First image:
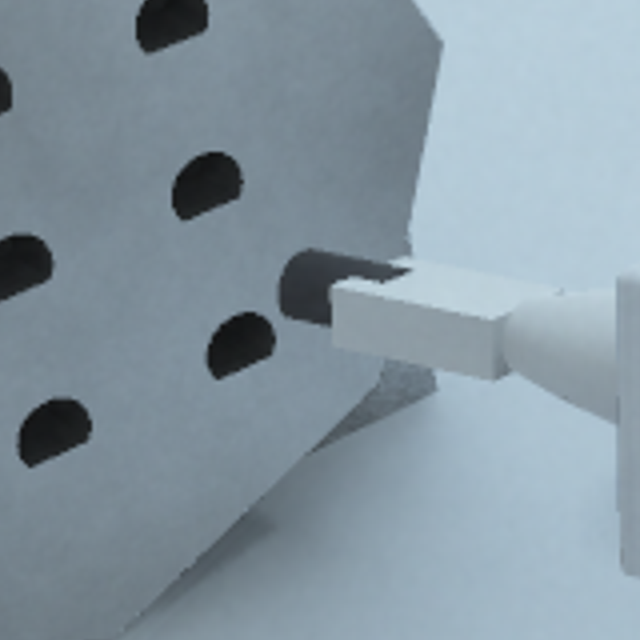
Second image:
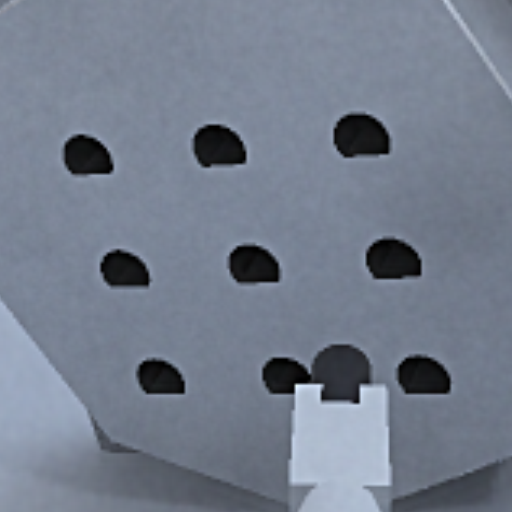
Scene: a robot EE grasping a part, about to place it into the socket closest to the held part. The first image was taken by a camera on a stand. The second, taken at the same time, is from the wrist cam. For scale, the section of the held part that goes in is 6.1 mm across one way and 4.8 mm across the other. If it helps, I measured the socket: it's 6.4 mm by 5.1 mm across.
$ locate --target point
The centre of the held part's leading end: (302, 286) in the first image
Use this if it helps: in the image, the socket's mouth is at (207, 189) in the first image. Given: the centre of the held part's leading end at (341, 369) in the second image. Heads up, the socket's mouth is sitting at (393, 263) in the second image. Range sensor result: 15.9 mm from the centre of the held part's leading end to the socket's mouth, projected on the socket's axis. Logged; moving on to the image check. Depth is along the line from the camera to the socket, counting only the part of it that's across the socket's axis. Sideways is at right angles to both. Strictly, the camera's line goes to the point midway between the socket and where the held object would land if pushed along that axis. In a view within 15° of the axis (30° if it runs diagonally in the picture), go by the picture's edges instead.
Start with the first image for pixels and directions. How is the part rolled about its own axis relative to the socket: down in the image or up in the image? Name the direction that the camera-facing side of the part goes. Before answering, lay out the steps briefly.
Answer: Across its tip, its midline runs from (301, 257) to (303, 316)
Matched to the socket, that would run from (296, 260) to (308, 313)
So it's rolled about 14° up in the image
Final answer: up

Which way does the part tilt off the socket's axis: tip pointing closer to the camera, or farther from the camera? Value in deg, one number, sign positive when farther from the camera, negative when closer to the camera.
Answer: -10
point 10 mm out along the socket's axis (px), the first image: (273, 231)
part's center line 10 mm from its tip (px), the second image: (340, 428)
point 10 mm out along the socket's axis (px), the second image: (366, 317)
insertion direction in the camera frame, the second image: [0.30, -0.39, 0.87]
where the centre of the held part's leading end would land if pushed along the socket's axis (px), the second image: (385, 280)
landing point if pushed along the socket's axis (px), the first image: (196, 219)
